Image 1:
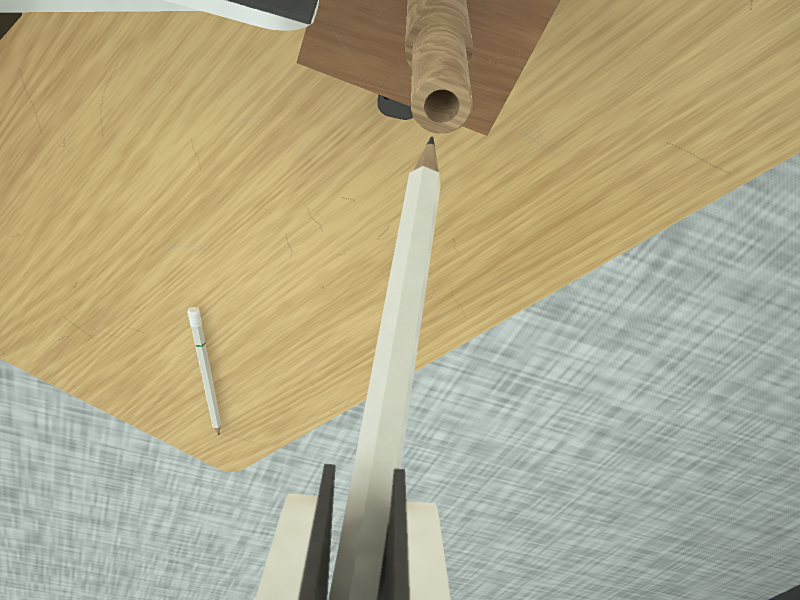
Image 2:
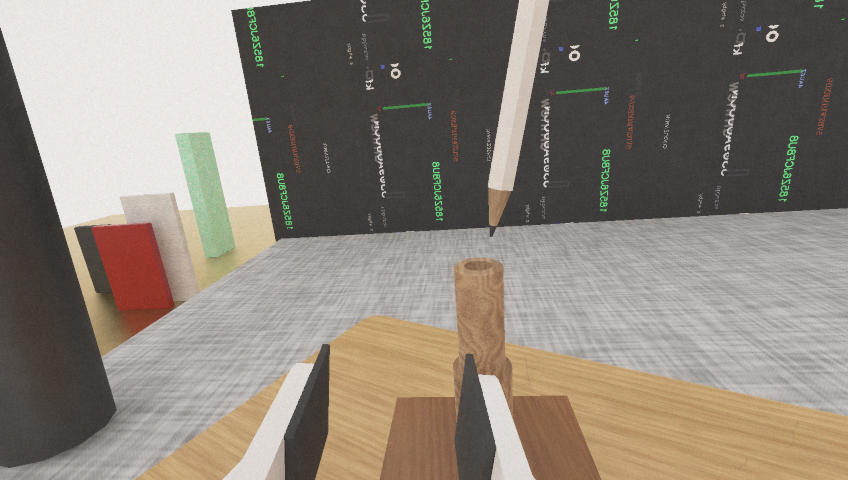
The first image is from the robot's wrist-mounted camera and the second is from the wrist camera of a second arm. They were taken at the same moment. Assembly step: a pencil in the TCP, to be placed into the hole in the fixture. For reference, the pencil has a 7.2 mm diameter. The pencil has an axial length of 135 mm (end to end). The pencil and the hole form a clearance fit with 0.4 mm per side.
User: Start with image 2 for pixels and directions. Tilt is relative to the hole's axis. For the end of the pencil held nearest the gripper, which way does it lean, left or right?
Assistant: right
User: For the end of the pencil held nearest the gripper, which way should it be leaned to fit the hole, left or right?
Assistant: left
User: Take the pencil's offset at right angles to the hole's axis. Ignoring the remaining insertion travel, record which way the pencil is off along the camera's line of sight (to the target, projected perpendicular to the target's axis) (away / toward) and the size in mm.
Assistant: Toward, 0.7 mm
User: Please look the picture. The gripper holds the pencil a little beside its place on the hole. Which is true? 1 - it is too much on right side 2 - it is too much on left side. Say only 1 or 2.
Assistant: 1
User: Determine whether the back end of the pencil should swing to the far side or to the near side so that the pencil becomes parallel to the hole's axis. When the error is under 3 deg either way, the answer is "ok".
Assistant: ok
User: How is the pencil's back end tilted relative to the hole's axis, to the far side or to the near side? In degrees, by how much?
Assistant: Near side, 2 deg
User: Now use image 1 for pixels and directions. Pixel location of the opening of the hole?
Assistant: (441, 106)
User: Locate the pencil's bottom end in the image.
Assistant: (431, 137)
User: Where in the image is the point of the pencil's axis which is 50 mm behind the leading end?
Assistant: (401, 321)
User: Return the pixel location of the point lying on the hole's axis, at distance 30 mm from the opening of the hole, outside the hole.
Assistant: (445, 178)
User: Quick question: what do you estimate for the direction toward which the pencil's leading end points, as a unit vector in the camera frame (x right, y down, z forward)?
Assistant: [0.14, -0.79, 0.60]
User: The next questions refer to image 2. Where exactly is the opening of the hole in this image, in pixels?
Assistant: (478, 265)
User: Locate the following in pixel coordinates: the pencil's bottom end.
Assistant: (491, 236)
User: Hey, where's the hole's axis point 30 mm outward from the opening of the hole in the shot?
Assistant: (473, 158)
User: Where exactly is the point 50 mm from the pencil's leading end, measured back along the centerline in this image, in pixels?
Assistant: (527, 34)
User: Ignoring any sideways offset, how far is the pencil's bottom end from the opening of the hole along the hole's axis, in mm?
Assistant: 8.6 mm
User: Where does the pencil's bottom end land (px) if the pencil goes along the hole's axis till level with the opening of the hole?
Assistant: (491, 266)
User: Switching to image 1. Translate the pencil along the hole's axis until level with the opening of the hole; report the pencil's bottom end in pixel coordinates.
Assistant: (431, 119)
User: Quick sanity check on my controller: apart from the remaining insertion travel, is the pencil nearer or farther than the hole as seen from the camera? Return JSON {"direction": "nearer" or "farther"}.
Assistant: {"direction": "farther"}
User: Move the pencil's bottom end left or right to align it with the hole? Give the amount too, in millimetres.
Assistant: Right, 2.4 mm
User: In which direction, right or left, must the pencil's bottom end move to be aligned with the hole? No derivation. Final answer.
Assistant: Right
